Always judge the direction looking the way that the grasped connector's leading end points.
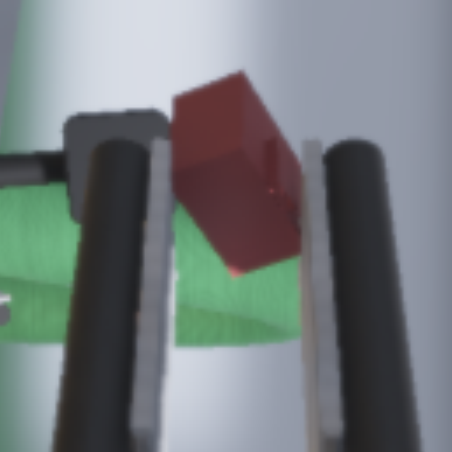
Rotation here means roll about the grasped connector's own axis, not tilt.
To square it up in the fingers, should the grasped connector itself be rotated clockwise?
yes
